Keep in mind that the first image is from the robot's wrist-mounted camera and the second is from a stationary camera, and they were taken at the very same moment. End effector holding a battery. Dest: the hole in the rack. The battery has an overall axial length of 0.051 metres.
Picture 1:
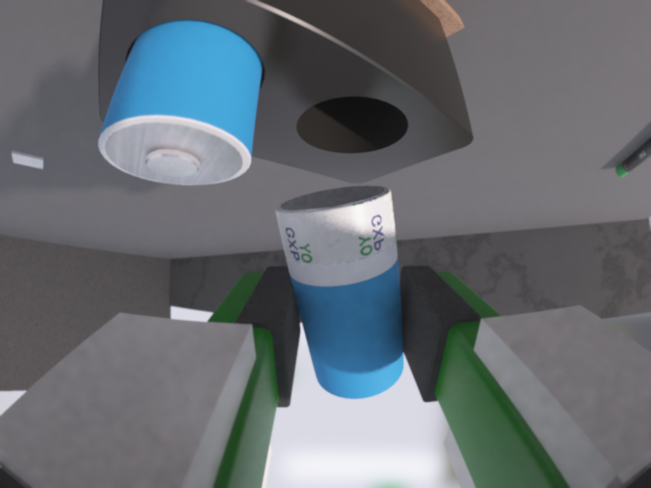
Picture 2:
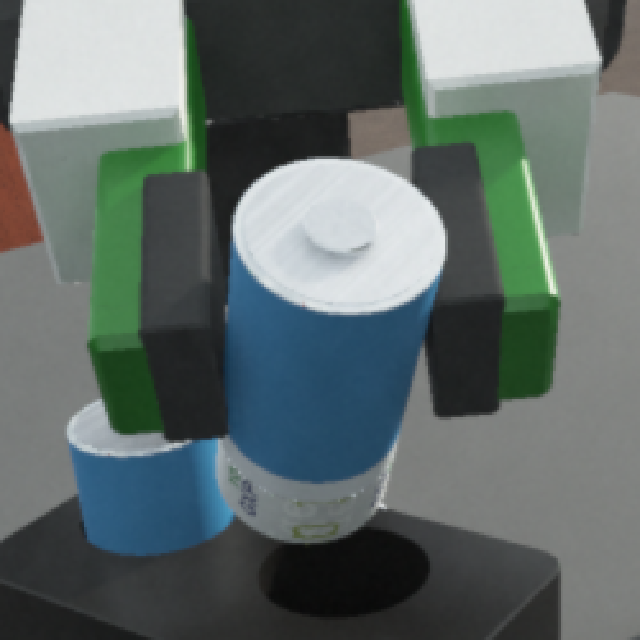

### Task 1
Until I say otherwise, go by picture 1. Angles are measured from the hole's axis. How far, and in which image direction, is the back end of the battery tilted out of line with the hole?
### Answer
8° to the right

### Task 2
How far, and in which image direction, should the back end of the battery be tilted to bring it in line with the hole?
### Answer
8° to the left

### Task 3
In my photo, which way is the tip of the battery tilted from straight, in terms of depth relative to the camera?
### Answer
Toward the camera
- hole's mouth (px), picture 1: [352, 129]
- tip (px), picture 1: [332, 196]
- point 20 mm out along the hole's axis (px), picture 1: [355, 206]
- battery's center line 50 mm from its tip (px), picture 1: [359, 367]
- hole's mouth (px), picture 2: [343, 570]
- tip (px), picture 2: [301, 473]
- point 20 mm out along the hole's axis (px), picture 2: [333, 457]
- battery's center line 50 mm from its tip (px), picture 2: [340, 231]
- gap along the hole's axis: 18 mm
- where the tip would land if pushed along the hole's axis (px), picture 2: [311, 571]
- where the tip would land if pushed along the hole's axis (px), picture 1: [331, 128]
